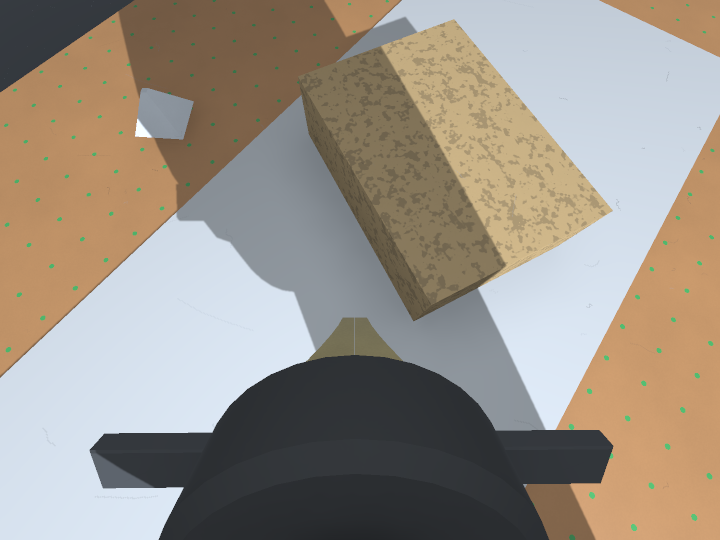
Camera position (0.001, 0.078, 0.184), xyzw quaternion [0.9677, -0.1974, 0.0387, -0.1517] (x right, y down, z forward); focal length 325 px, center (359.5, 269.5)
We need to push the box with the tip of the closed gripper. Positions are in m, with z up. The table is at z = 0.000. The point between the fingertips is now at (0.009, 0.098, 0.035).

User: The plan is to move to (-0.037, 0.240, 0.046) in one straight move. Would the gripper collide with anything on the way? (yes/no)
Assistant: no

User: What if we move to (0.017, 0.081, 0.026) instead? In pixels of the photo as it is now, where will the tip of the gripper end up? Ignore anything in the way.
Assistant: (383, 355)

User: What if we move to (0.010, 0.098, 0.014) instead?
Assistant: (355, 330)
